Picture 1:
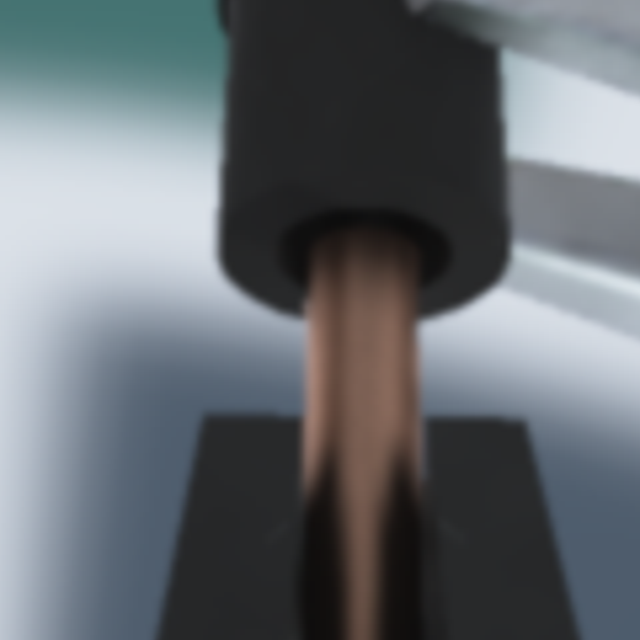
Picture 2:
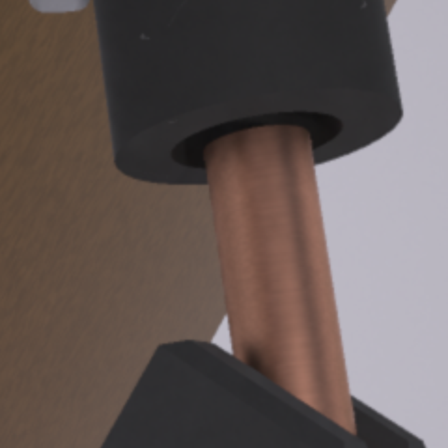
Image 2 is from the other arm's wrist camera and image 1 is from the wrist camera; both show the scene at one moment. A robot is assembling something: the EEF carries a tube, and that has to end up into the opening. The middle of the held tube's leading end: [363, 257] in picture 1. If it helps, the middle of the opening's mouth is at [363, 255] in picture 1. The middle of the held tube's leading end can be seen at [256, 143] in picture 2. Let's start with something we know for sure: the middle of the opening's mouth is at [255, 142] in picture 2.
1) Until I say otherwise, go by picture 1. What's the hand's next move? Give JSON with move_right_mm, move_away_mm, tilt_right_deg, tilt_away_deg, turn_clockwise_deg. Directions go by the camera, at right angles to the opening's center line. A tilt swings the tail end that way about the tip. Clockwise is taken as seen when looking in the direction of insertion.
{"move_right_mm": 0.0, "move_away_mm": 0.0, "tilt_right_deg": 0, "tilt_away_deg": 0, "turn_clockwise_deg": 0}
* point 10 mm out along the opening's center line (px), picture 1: [363, 345]
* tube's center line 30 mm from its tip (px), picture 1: [362, 544]
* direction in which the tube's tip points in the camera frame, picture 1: [0.02, -0.89, 0.46]
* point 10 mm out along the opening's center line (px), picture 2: [270, 236]
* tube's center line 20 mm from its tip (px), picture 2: [284, 335]
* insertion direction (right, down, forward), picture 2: [-0.11, -0.98, 0.16]
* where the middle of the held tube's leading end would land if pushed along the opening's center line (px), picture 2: [255, 142]
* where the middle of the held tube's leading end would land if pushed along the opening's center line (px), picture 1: [363, 255]
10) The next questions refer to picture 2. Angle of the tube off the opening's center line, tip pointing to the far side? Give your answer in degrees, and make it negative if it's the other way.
0
